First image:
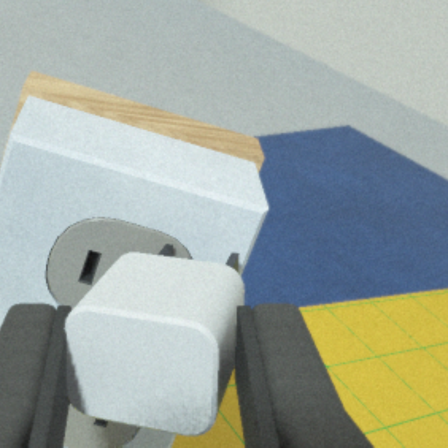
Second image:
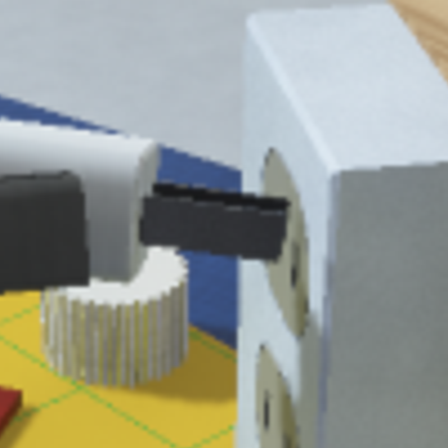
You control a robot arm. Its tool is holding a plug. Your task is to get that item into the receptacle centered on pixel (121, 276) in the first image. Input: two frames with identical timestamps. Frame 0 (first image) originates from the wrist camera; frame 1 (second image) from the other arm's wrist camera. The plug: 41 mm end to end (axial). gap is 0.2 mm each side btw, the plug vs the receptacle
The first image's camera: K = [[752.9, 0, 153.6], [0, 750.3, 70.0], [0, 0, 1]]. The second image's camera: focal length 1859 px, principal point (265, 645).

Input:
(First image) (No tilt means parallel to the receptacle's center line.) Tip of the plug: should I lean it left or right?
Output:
Left.
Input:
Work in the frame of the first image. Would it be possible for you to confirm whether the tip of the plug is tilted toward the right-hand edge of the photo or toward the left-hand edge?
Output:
It is tilted toward the right-hand edge.
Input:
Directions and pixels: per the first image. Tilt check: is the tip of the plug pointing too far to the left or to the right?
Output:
right
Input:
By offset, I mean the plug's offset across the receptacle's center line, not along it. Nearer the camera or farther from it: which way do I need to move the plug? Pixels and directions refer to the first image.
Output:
Farther from it.
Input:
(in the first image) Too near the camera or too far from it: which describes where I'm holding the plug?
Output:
Too near the camera.
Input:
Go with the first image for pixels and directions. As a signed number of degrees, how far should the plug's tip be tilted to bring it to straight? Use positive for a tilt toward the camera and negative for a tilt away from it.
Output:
+10.1°
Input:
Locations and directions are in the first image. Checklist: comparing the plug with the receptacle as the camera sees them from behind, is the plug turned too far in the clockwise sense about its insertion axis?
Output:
No
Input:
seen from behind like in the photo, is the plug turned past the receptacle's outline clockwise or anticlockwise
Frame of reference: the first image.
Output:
anticlockwise
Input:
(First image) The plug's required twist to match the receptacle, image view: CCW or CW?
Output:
CW
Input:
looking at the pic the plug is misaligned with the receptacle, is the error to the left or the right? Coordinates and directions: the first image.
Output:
to the right
